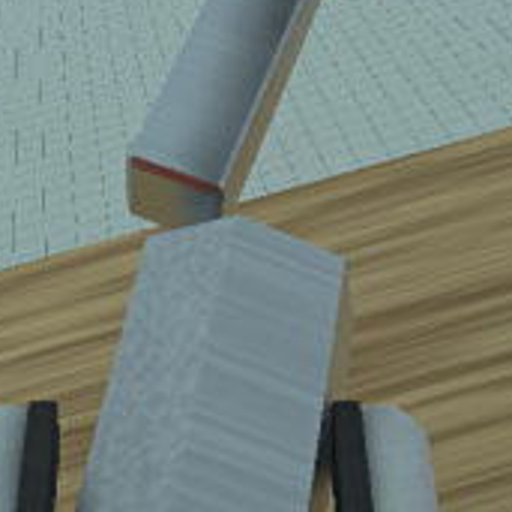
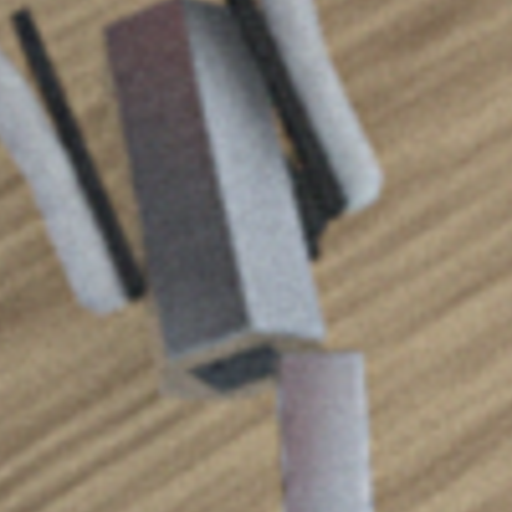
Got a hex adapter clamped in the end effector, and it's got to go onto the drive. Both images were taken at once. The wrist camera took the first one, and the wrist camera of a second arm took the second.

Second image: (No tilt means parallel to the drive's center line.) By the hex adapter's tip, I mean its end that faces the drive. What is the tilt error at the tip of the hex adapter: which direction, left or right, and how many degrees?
Right, 9°
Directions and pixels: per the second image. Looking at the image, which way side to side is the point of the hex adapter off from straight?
Right
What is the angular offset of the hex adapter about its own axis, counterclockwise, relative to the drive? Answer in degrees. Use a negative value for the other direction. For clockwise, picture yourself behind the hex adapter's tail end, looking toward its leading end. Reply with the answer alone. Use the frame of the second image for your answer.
-20
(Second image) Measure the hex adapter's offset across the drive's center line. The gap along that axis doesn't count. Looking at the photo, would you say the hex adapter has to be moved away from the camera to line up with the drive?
No
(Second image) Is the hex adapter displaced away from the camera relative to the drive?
Yes
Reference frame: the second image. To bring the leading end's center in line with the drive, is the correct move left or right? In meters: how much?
0.0085 m right
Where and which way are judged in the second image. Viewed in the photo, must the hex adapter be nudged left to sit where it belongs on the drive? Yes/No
No
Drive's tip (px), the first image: (171, 205)
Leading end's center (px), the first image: (252, 276)
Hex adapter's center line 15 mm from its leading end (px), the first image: (219, 441)
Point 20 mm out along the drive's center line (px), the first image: (78, 410)
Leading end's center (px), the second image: (242, 368)
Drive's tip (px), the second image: (319, 365)
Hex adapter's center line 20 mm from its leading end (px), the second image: (209, 213)
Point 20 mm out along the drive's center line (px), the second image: (310, 202)
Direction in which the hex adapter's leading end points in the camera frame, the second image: [0.21, 0.90, -0.38]
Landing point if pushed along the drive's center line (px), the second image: (243, 382)
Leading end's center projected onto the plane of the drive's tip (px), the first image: (258, 260)
